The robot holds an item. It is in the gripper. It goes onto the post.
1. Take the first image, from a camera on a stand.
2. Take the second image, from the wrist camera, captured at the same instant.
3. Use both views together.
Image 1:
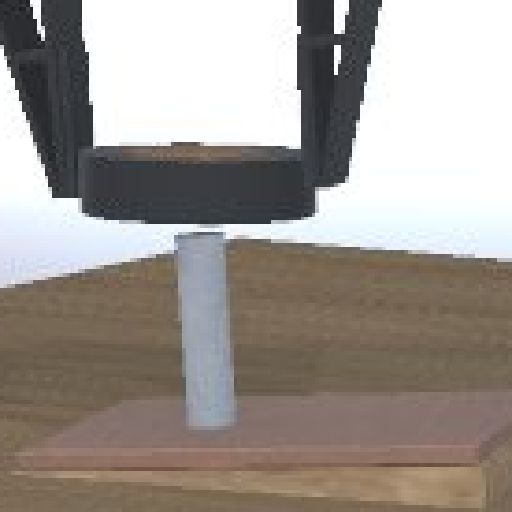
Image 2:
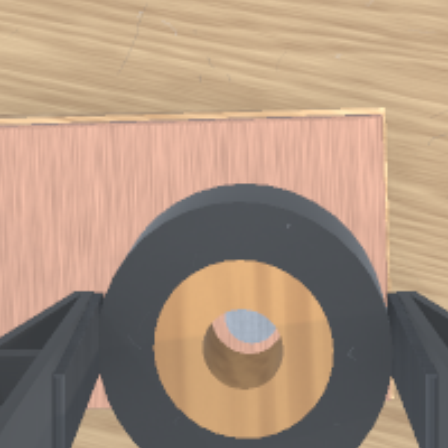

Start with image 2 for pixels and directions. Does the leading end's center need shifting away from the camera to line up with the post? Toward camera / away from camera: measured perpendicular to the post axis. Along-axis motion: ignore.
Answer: yes
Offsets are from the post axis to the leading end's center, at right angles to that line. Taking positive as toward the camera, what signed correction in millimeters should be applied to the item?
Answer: -1.6 mm
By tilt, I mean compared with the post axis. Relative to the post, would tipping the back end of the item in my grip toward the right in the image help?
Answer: Yes
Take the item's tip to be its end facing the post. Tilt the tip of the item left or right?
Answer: Left
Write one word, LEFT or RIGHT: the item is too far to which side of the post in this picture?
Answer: LEFT
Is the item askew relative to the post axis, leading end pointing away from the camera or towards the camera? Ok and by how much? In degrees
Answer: towards, 1 degree
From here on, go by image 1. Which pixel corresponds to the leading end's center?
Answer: [198, 213]
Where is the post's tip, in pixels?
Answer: [199, 234]
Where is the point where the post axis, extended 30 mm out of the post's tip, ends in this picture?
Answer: [189, 80]
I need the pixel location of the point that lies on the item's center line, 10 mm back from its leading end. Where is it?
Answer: [199, 162]
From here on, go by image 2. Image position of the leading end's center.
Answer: [248, 317]
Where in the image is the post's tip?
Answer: [251, 316]
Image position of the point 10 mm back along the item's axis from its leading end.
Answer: [243, 343]
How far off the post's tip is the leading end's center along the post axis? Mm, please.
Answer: 4.2 mm
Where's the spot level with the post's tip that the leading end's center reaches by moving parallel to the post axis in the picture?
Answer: [248, 307]
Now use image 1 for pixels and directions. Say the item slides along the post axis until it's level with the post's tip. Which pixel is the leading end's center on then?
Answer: [200, 235]
